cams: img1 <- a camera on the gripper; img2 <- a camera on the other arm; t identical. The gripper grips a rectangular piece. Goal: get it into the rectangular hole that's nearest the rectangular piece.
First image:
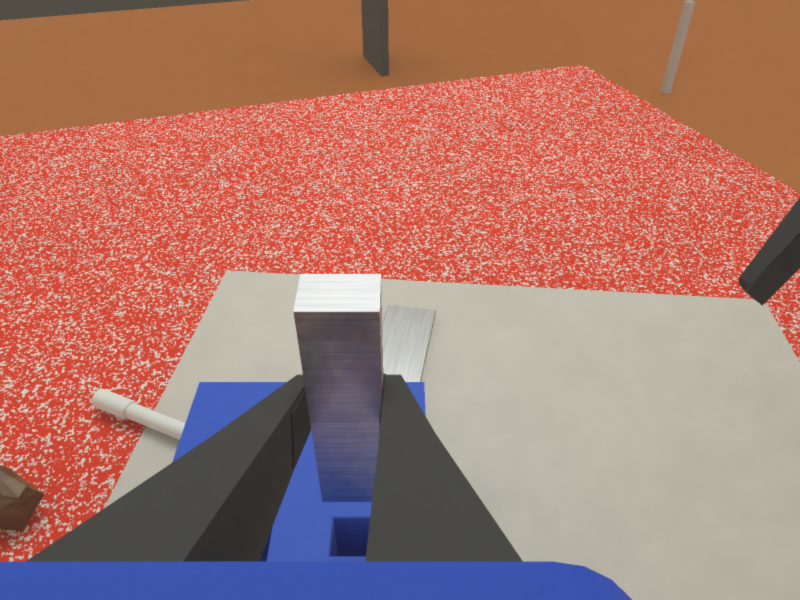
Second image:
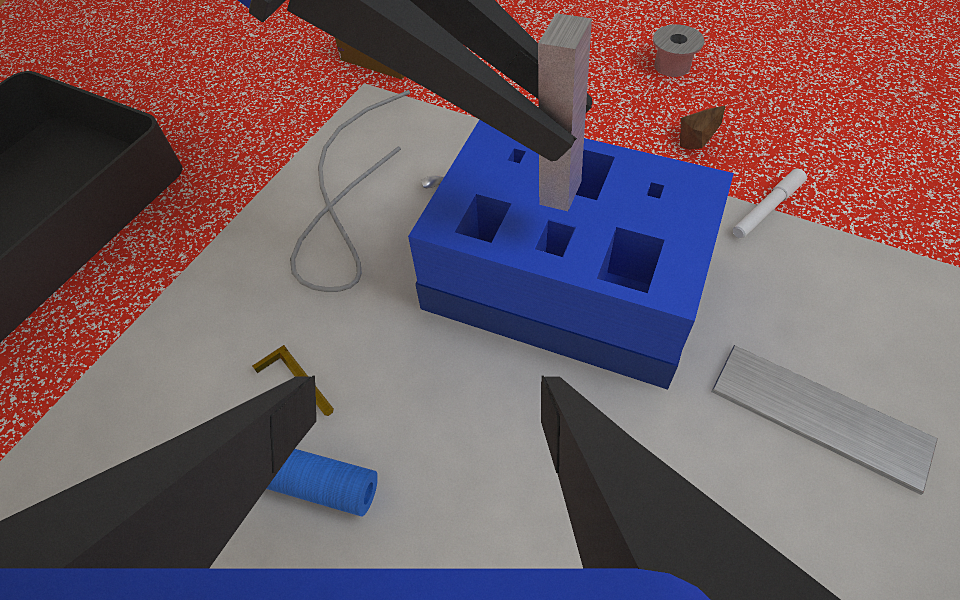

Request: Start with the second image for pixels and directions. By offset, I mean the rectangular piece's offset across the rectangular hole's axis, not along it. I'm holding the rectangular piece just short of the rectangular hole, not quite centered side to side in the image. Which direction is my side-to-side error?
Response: Rightward.
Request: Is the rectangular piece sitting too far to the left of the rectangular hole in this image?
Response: No
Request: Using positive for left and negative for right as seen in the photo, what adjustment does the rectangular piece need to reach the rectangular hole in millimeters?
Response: +0.7 mm
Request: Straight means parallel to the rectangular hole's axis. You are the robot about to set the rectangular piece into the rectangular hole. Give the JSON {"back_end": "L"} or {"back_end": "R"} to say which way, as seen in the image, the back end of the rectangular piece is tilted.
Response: {"back_end": "L"}
